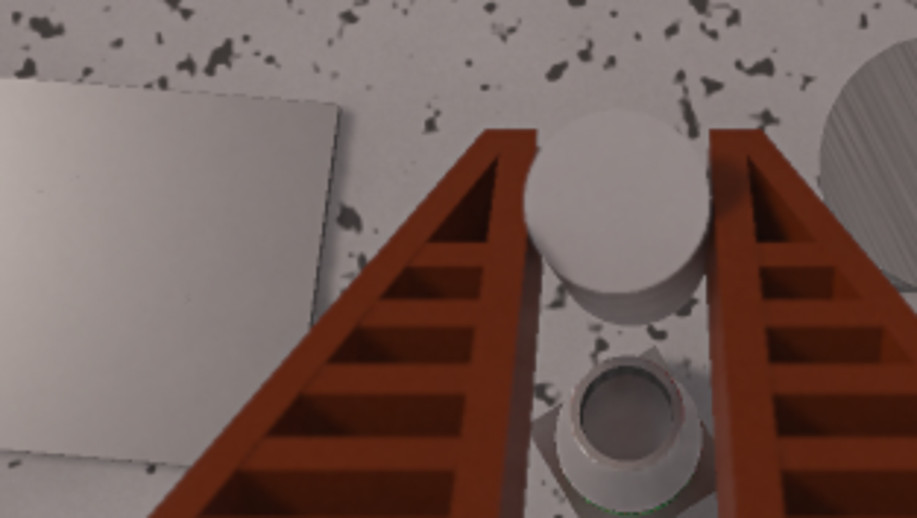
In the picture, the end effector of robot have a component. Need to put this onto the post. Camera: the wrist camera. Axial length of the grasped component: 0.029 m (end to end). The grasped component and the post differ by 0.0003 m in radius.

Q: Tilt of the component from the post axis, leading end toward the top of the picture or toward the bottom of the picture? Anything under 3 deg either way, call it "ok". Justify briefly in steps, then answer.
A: Leading end at [631, 250]
20 mm back along its center line: [622, 218]
If it were straight, that would be at [631, 210]
The difference has a component of 8.2 px toward the bottom of the picture
At about 11.71 px/mm, that's 8.2 / 11.71 = 0.7 mm
Its top leans asin(0.7 / 20) = 2° that way, so its leading end points toward the top of the picture
So: ok
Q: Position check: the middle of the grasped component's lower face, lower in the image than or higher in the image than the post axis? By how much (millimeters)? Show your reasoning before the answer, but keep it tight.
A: Leading end at [631, 250], post at [626, 413]
Gap along the axis ≈ 1.6 mm
Pushed straight on, it lands at [632, 253]
Its miss has a component of 159.9 px toward the top of the picture
Scale that way ≈ 10.49 px/mm
Offset = 159.9 / 10.49 = 15.2 mm
So: higher, 15.2 mm
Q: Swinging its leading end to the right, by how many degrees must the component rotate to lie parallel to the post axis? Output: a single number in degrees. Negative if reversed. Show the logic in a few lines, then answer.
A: Leading end at [631, 250]
20 mm back along its center line: [622, 218]
If it were straight, that would be at [631, 210]
The difference has a component of 8.7 px to the left
At about 11.92 px/mm, that's 8.7 / 11.92 = 0.7 mm
Its top leans asin(0.7 / 20) = 2° that way, so its leading end points to the right
So: -2
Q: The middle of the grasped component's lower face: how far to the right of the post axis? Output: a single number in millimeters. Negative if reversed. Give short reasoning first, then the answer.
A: Leading end at [631, 250], post at [626, 413]
Gap along the axis ≈ 1.6 mm
Pushed straight on, it lands at [632, 253]
Its miss has a component of 5.3 px to the right
Scale that way ≈ 10.49 px/mm
Offset = 5.3 / 10.49 = 0.5 mm
So: +0.5
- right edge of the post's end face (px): [683, 413]
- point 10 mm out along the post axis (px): [625, 404]
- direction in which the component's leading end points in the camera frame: [0.04, 0.21, 0.98]
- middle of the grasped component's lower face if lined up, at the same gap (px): [626, 411]
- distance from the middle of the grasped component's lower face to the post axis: 15.2 mm
